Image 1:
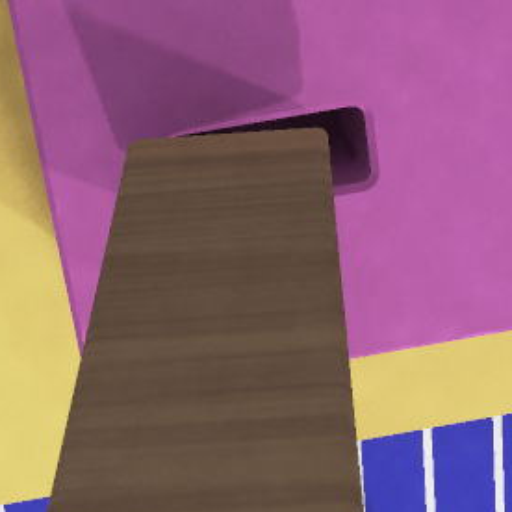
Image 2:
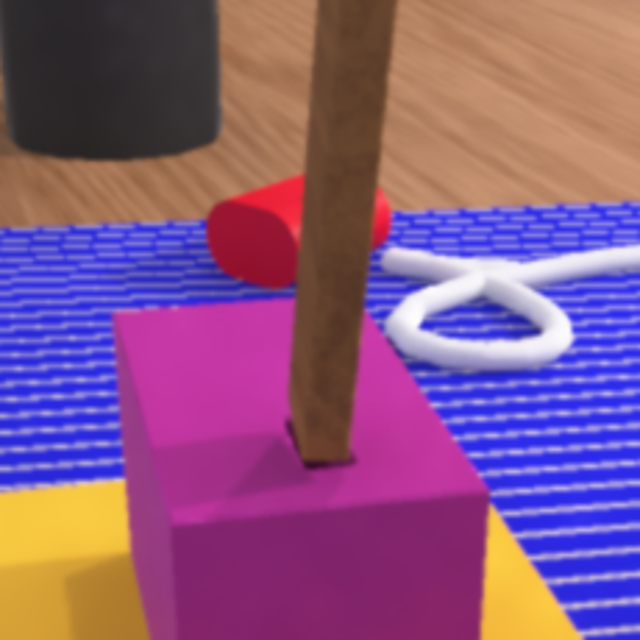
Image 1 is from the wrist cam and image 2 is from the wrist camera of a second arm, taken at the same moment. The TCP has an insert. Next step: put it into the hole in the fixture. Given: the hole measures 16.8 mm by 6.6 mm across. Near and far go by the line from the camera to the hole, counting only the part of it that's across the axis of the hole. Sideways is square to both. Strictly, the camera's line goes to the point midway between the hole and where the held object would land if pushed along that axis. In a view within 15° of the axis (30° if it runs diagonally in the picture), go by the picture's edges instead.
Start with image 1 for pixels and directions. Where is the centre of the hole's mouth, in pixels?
(272, 161)
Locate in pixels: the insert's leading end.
(229, 171)
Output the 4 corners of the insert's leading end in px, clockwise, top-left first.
(126, 140), (327, 126), (331, 201), (134, 214)
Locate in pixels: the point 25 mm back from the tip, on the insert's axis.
(223, 284)
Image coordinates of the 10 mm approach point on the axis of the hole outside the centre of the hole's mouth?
(286, 191)
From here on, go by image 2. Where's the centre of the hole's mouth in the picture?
(316, 439)
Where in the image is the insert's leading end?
(317, 427)
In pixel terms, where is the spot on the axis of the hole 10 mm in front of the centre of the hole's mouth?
(316, 372)
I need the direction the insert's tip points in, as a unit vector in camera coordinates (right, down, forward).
[-0.10, 0.79, 0.61]
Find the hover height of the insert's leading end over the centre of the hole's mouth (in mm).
3.8
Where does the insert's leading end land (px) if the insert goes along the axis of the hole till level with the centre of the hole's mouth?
(317, 452)
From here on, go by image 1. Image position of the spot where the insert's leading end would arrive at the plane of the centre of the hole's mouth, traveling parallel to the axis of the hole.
(225, 160)
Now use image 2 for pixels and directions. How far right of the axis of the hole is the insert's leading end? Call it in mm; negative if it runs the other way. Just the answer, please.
0.1
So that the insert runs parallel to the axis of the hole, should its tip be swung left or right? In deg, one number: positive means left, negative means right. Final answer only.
-5
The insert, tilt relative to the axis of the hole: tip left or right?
left
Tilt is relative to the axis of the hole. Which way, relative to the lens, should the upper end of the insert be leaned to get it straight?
Away from the lens
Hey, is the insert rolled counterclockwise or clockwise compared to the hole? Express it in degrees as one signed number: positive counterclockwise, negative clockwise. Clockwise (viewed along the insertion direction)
-4
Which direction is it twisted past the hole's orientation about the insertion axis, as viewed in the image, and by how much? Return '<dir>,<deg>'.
clockwise,4
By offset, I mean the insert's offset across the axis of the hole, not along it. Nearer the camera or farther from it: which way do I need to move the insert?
Farther from it.
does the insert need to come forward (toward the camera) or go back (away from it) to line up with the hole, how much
back, 4.0 mm
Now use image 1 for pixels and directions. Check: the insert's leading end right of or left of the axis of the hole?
left
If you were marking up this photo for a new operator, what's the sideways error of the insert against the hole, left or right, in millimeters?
Left, 3.6 mm
